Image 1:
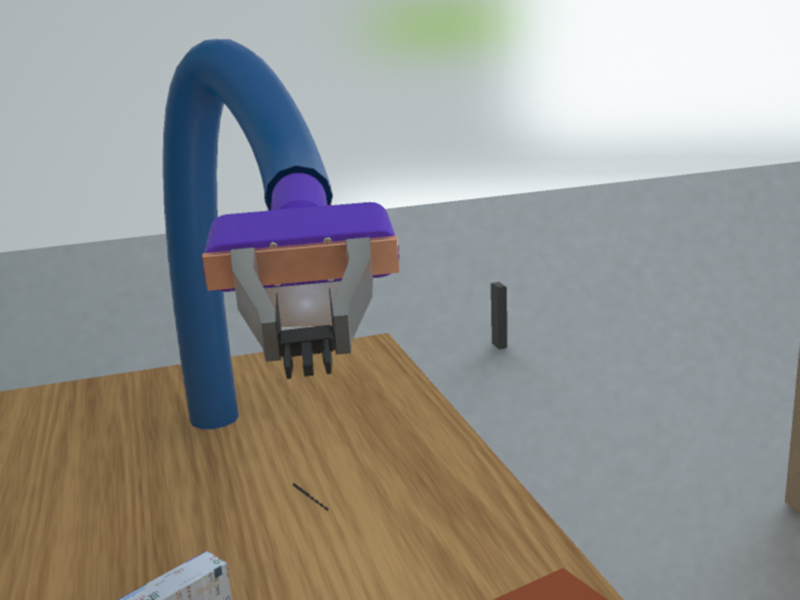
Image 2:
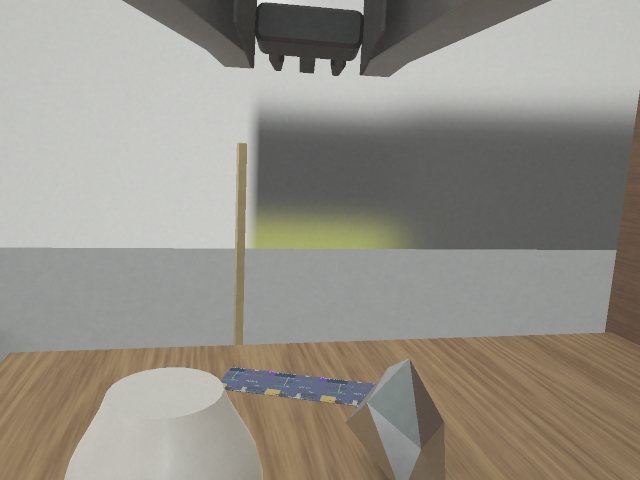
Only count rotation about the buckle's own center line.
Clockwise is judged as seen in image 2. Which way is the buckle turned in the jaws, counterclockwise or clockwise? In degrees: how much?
clockwise, 1°
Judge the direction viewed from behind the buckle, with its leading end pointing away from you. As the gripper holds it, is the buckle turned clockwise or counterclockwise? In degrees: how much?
clockwise, 1°
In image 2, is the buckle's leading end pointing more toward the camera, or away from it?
away
